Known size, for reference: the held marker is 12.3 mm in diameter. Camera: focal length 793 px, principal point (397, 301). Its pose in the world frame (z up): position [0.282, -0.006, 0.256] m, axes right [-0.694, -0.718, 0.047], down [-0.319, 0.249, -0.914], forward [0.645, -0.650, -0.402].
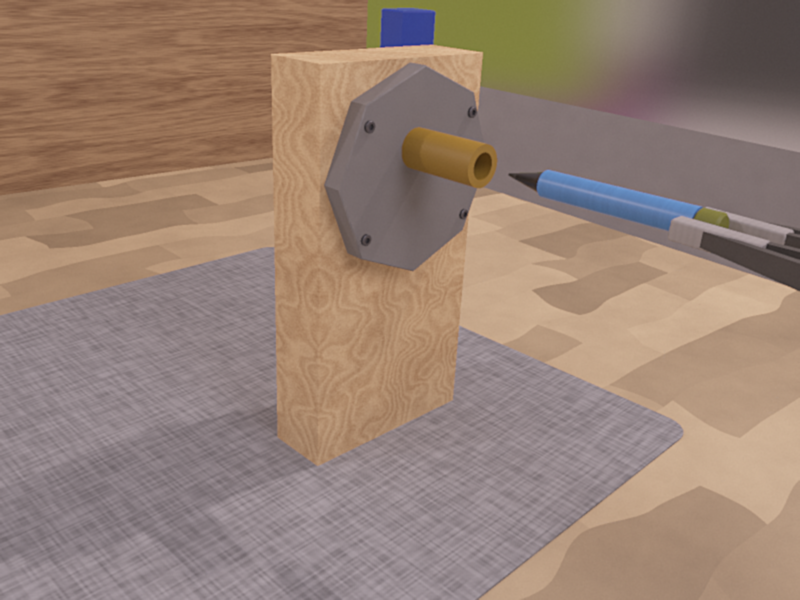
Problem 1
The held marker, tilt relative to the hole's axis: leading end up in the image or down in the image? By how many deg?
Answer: Down, 0.9°

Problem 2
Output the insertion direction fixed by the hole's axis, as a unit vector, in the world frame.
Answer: [1.00, 0.00, 0.00]

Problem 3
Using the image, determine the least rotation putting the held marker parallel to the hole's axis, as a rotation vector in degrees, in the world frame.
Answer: [0, -1, -1]

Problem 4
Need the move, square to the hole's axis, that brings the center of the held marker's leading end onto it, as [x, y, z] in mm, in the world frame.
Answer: [0.0, 11.9, 4.1]

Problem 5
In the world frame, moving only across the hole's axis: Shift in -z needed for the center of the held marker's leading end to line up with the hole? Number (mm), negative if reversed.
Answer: -4.1

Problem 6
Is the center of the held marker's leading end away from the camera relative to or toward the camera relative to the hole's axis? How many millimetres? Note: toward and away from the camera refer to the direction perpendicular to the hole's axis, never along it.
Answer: Away, 12.6 mm

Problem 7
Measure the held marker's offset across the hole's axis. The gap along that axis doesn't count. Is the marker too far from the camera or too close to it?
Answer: Too far from the camera, by 12.6 mm.

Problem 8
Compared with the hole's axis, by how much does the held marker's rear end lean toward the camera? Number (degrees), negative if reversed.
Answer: -0.3

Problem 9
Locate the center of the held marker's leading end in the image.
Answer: (509, 174)

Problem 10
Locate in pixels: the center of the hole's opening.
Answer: (482, 166)

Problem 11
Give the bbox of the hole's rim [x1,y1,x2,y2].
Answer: [473, 152, 492, 180]

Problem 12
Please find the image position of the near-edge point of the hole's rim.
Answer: (474, 164)

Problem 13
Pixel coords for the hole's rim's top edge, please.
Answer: (486, 152)

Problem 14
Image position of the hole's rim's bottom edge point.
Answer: (478, 180)

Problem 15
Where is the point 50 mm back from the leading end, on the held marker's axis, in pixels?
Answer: (603, 198)

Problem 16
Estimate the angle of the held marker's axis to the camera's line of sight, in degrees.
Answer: 54.4°

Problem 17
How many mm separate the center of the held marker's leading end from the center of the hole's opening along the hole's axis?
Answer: 6.1 mm

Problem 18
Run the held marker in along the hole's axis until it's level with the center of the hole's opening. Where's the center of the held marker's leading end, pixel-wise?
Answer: (498, 171)

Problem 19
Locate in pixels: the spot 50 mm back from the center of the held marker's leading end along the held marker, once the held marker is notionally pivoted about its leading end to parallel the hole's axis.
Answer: (602, 200)
